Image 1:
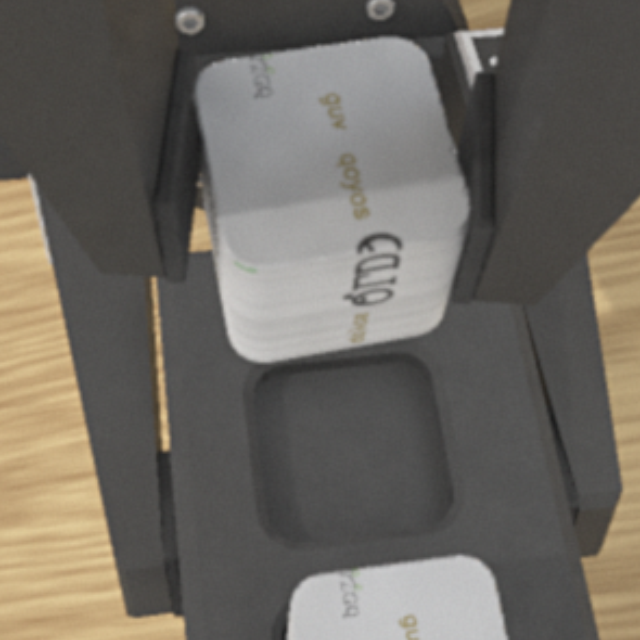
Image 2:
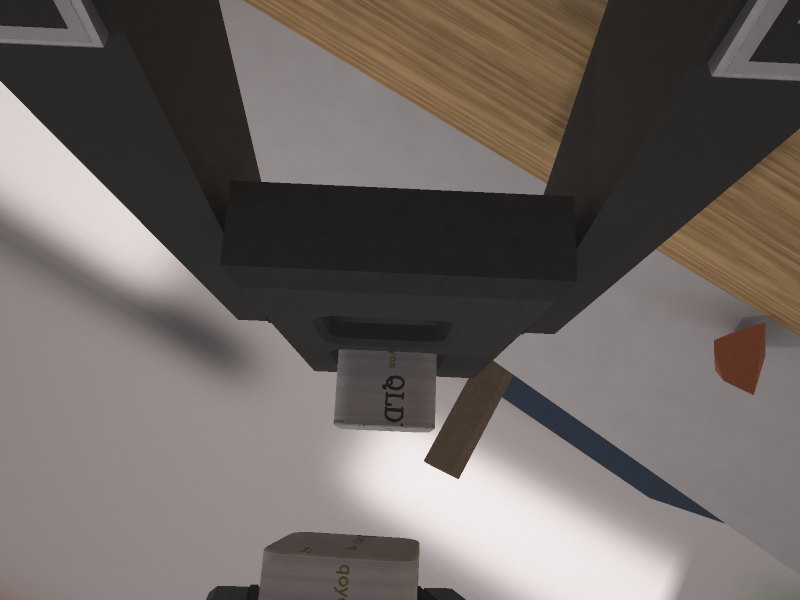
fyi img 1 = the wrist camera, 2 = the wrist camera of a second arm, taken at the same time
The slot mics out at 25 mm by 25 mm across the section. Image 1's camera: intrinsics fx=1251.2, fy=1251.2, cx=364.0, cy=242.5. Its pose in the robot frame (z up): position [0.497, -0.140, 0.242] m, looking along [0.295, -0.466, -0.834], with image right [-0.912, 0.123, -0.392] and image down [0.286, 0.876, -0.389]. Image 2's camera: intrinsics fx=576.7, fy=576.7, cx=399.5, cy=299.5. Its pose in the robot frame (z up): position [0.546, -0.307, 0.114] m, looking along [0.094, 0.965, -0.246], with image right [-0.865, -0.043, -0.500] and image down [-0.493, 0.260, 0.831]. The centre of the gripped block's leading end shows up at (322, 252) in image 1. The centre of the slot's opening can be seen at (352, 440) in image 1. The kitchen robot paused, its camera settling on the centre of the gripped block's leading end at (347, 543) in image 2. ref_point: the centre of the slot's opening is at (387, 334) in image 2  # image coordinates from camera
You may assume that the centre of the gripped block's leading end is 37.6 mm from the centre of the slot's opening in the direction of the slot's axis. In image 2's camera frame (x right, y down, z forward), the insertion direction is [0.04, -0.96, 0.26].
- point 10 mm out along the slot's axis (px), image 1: (358, 413)
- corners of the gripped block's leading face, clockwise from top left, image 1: (199, 179), (401, 148), (451, 330), (234, 369)
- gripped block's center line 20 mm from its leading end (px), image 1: (329, 155)
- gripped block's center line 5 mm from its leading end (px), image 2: (345, 576)
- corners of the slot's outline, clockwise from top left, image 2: (316, 316), (457, 323), (444, 348), (330, 343)
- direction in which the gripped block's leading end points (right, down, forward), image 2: [0.05, -0.96, 0.26]
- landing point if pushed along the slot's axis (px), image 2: (361, 323)
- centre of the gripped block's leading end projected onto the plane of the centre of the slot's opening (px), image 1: (309, 382)
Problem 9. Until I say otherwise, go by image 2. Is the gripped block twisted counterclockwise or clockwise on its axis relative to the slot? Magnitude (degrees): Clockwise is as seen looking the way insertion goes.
counterclockwise, 4°
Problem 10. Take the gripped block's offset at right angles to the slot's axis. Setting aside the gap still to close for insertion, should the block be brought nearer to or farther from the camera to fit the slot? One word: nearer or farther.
farther
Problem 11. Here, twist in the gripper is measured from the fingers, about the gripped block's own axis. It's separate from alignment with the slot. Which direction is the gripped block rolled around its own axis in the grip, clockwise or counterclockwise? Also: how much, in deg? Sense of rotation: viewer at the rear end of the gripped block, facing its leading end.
counterclockwise, 16°
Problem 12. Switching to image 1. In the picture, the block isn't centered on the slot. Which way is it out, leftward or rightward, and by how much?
Leftward, 6.9 mm
